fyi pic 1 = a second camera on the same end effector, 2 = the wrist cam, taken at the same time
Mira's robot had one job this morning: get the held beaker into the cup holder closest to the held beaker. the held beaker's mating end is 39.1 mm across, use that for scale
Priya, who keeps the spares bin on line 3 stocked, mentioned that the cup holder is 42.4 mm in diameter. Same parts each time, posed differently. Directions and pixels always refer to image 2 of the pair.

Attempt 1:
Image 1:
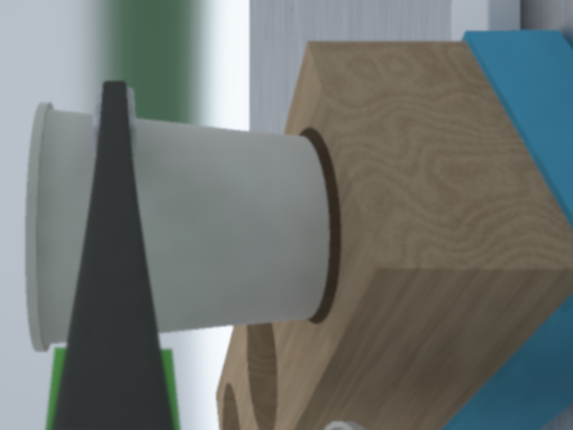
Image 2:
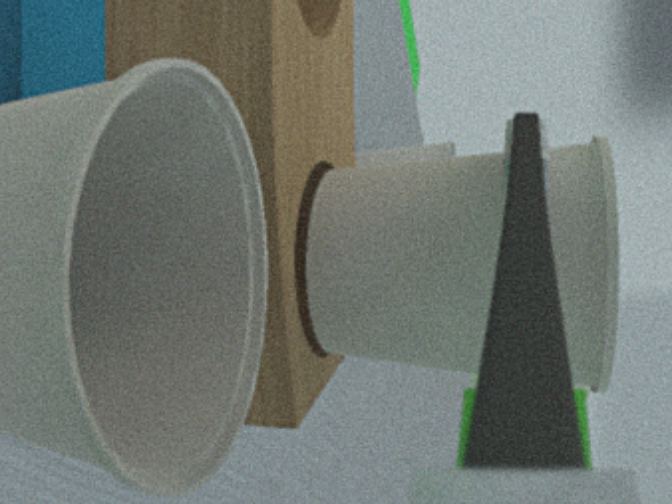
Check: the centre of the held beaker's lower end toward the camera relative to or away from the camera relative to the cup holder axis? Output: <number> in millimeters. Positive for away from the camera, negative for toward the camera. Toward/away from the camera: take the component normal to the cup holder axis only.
-0.6
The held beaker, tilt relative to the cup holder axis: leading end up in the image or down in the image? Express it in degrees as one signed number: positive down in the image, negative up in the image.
0
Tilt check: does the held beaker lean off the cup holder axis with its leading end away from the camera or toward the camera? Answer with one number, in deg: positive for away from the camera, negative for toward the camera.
0

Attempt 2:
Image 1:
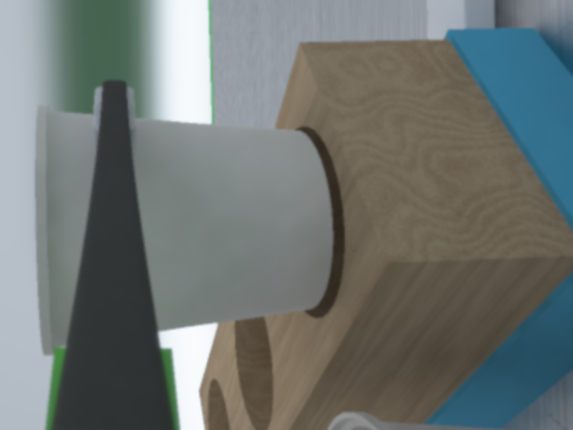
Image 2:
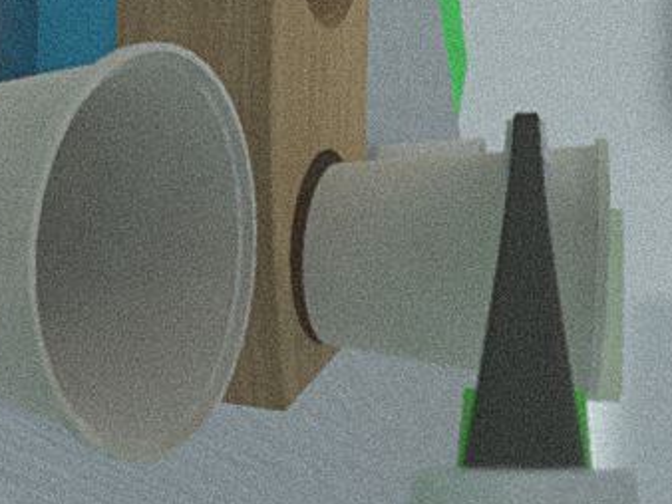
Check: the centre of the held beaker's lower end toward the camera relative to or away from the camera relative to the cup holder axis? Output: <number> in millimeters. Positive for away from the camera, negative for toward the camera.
0.0
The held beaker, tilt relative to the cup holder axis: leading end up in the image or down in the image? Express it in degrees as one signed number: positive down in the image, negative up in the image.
0
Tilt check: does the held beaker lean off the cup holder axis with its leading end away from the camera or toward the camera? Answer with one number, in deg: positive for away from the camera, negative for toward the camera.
0

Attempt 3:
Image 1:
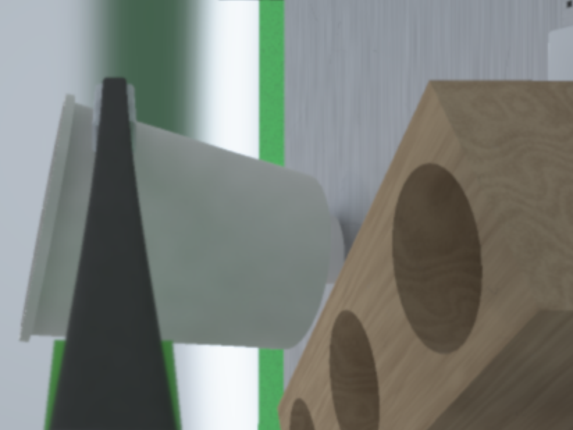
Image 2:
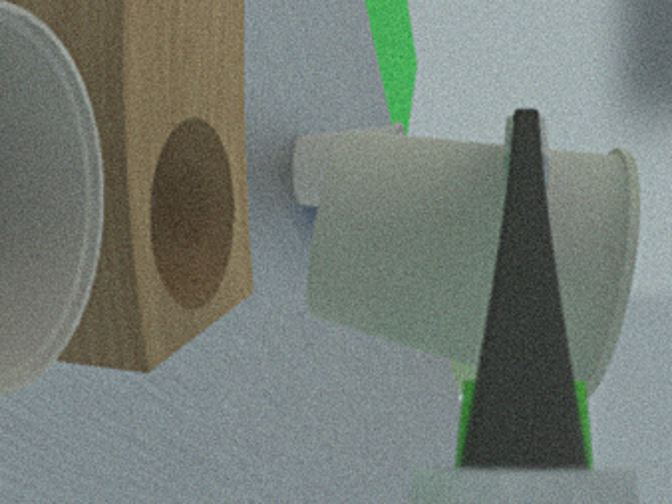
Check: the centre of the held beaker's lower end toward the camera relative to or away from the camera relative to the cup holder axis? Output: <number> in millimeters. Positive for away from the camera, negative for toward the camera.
-1.7
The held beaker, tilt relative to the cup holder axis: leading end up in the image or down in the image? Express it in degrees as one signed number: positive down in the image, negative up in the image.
-11
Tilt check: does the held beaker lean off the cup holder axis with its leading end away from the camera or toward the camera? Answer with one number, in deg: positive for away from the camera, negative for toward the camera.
-6

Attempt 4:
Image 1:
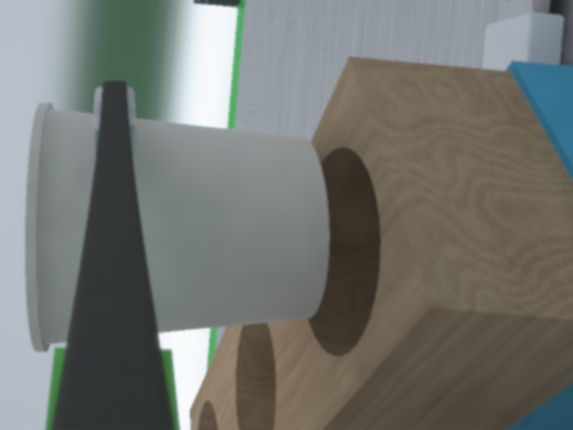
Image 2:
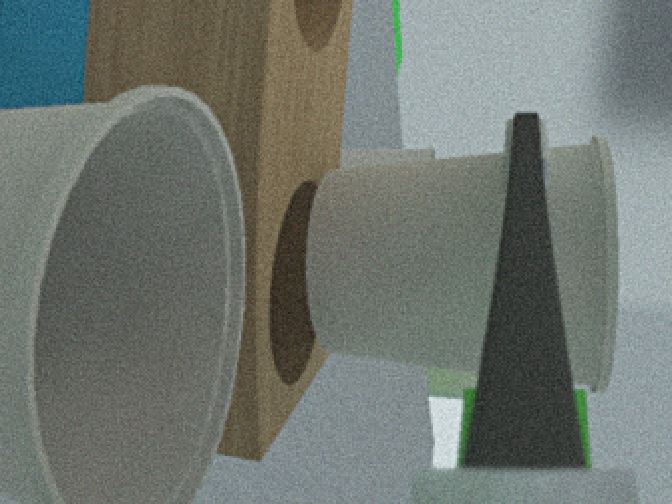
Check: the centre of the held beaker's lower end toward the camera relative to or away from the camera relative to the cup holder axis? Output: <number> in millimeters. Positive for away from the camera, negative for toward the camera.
+6.5
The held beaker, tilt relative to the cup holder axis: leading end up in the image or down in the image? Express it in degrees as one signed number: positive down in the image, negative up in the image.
+4
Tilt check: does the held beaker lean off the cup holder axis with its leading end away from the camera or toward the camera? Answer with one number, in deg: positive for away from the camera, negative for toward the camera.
+3

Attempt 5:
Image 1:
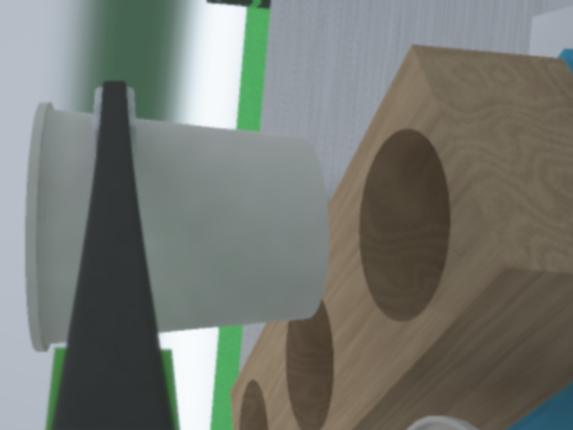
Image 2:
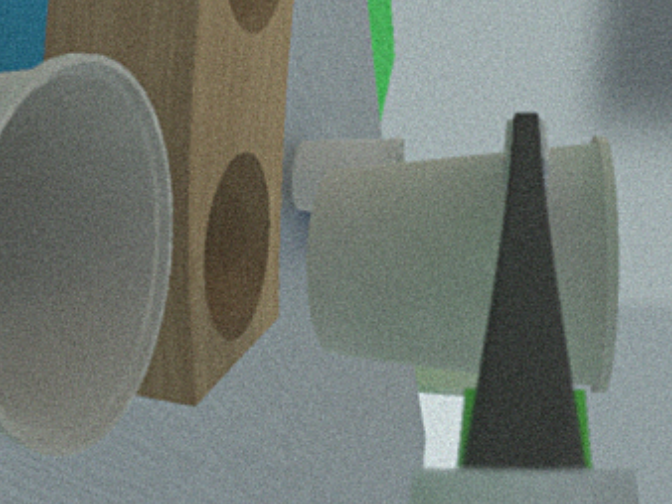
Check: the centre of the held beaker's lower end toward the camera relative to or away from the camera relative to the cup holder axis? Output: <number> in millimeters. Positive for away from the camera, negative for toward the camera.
-3.0
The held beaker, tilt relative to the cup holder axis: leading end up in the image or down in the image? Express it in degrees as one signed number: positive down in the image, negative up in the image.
+4
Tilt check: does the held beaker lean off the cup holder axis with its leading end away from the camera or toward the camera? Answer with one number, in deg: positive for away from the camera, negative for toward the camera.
+3

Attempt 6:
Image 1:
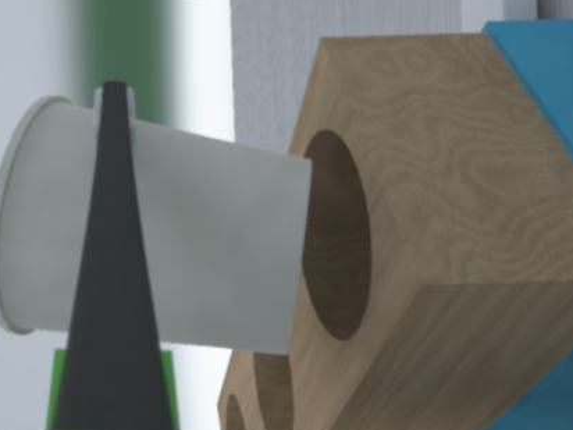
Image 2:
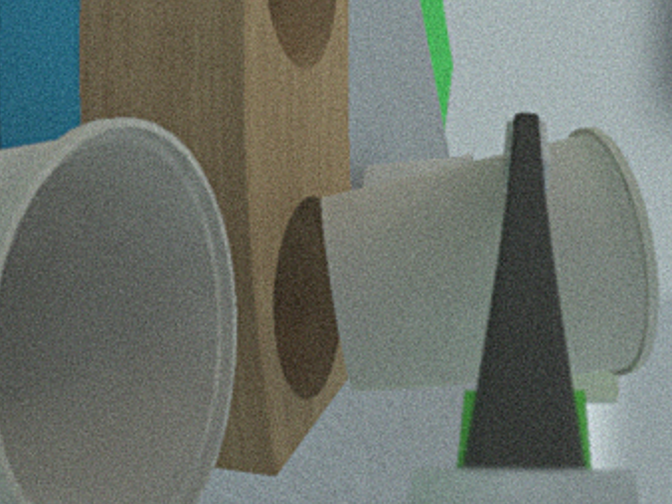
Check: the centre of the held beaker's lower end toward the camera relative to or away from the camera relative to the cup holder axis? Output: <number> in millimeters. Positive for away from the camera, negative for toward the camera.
-4.4
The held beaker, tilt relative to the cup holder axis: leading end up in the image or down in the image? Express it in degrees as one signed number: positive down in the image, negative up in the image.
+11
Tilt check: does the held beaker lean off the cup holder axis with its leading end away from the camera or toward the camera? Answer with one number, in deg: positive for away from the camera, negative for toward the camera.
-16
